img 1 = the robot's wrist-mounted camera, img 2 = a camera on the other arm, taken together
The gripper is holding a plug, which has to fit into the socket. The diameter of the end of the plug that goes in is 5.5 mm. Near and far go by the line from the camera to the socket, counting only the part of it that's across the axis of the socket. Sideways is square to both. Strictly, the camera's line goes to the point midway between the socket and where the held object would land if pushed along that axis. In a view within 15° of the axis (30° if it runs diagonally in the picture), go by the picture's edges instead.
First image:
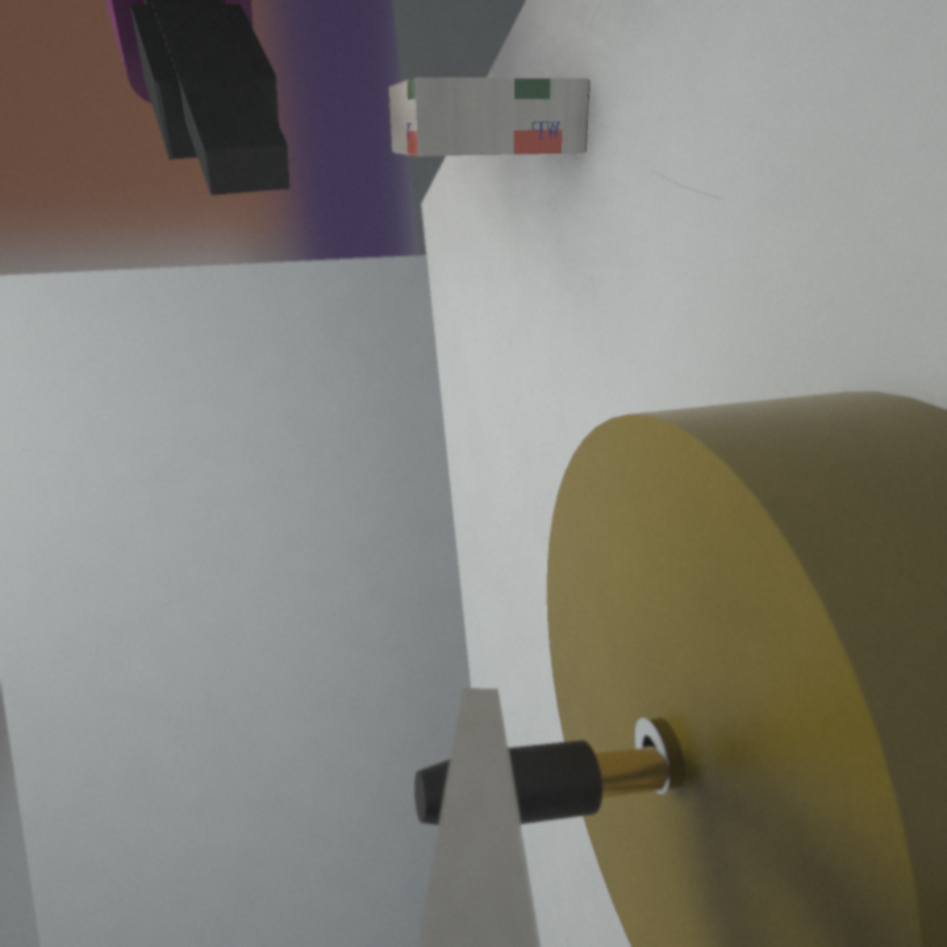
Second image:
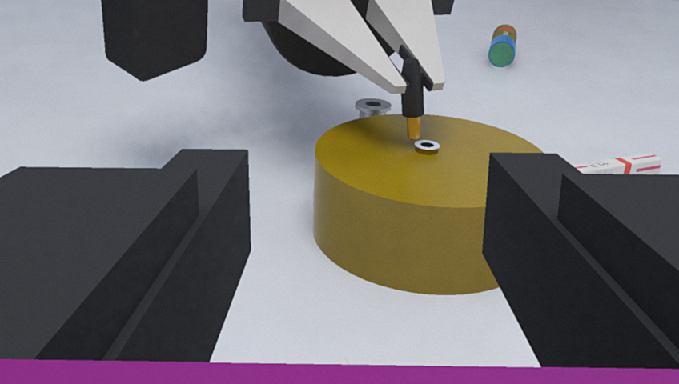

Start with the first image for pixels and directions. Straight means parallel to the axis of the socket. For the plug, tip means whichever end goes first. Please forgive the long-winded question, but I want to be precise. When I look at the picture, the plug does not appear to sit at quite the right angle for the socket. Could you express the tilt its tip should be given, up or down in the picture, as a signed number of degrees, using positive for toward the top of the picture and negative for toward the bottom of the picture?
+5°
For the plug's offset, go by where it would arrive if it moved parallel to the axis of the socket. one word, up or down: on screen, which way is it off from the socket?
down
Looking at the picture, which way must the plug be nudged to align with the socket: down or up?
Up
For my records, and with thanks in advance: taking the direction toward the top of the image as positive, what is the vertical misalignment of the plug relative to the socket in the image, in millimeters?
-2 mm
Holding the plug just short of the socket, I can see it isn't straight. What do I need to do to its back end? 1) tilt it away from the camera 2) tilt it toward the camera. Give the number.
1
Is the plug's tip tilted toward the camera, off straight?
No.
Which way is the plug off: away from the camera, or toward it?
toward
